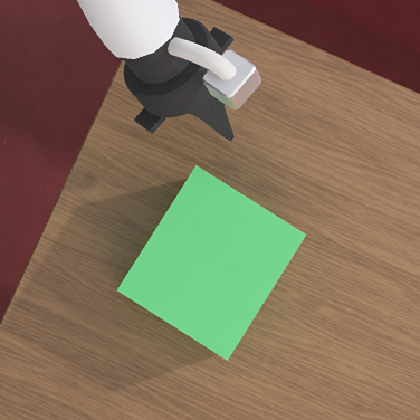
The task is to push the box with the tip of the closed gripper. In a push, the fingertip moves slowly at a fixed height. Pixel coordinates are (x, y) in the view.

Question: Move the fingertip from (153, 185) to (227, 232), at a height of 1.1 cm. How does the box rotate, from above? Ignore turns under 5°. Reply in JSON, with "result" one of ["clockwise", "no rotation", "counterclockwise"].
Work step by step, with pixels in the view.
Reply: In the view, it goes mostly right.
The center of mass is at (208, 263).
The push's line passes above the center of mass.
Pushing right, above the center of mass, turns it clockwise.
Answer: {"result": "clockwise"}
